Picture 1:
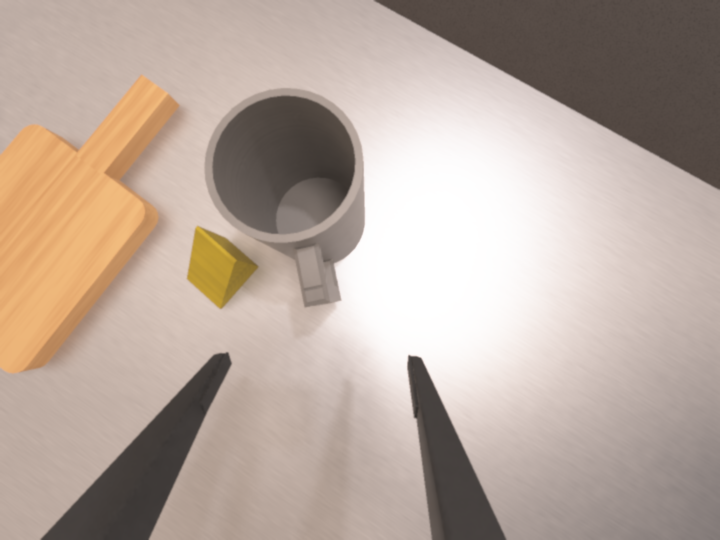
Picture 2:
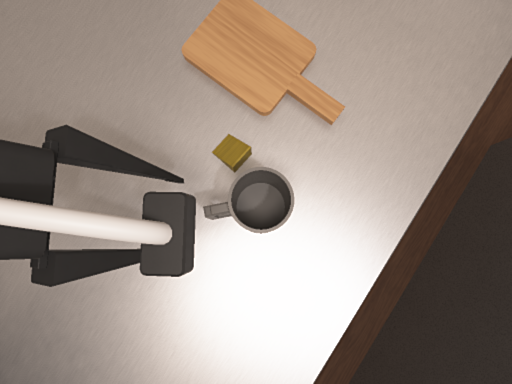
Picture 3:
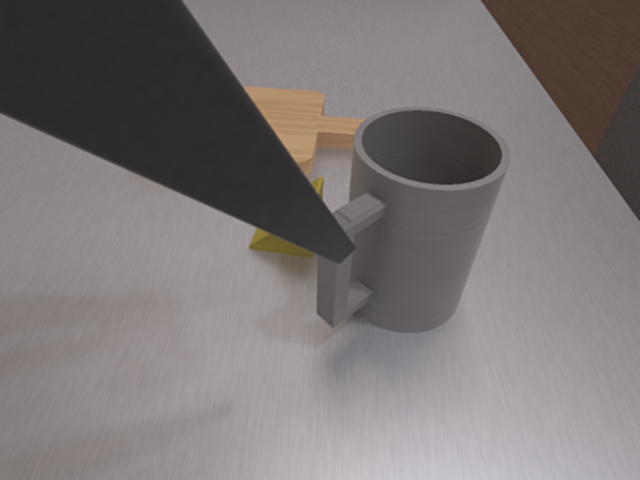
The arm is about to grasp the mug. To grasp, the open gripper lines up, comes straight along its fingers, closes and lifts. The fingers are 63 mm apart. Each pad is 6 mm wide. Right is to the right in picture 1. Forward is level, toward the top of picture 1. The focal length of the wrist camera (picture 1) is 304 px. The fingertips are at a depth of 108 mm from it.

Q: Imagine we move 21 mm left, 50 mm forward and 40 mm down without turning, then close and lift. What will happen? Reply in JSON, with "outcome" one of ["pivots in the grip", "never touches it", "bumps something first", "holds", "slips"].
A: {"outcome": "holds"}

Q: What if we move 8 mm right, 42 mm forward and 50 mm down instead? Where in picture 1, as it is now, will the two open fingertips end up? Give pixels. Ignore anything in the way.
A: (290, 259) and (408, 260)

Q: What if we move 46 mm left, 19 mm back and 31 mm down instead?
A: (160, 385) and (297, 388)

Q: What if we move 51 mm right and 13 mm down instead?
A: (371, 352) and (533, 354)
